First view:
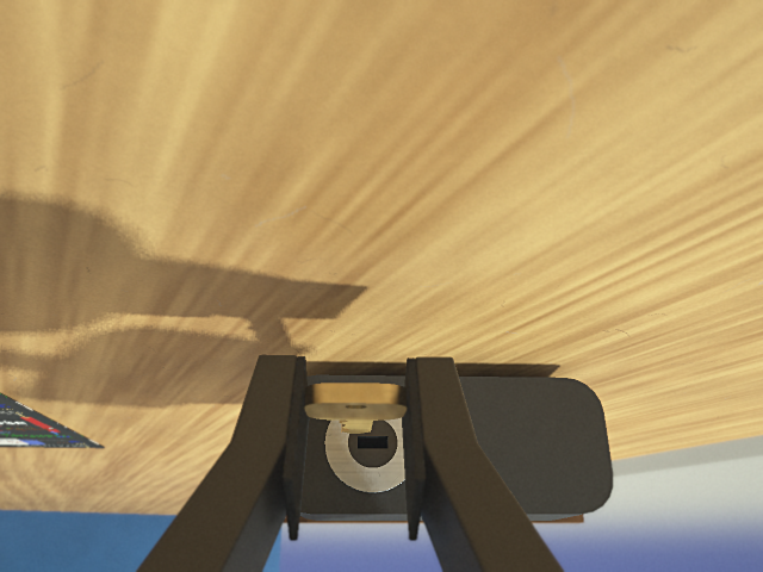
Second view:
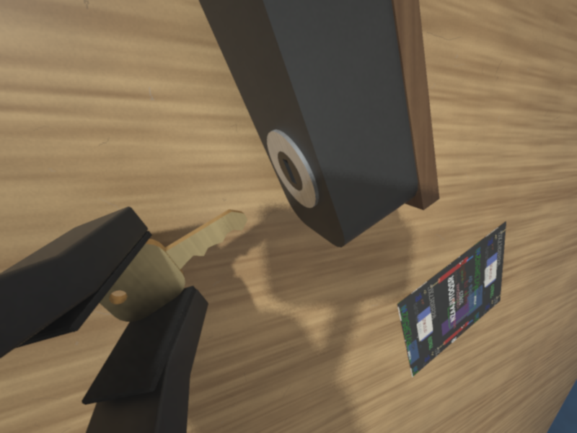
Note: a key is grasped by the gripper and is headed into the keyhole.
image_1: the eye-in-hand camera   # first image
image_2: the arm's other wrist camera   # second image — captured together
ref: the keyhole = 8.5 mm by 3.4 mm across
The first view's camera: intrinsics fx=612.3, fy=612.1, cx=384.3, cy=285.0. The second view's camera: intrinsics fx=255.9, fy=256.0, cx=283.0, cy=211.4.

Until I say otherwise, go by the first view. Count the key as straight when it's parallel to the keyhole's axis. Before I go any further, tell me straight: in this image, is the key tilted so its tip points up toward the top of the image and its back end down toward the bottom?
Yes

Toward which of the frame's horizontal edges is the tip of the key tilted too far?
Toward the top edge

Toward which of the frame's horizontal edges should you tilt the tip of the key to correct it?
Toward the bottom edge

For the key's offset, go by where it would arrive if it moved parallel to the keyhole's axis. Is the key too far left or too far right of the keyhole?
left
